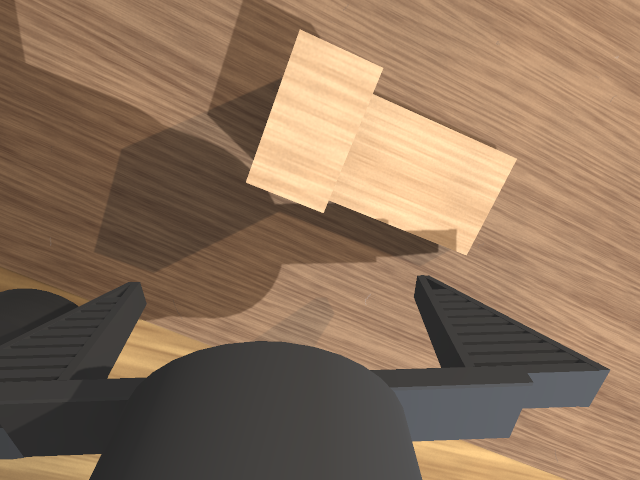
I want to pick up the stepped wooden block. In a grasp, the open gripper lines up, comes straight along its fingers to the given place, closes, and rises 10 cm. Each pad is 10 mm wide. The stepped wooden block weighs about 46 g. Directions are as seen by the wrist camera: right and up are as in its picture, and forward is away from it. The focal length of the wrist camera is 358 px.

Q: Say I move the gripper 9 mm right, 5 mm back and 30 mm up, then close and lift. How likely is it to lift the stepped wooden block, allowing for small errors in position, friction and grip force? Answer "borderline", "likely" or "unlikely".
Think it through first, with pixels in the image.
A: Open fingertips: [161, 207] and [443, 203]
Their height above the table: 22 mm
Way in: clear.
The fingers overlap it by 10 mm from their tips.
They only catch its edge, so the first finger pushes it aside.
Answer: unlikely

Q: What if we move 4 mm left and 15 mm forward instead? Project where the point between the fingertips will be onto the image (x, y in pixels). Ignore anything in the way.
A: [275, 284]

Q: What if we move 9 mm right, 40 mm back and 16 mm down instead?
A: [301, 376]

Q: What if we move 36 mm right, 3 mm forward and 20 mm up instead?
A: [378, 234]

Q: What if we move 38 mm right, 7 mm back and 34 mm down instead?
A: [387, 389]

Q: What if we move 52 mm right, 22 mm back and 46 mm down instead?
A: [444, 451]
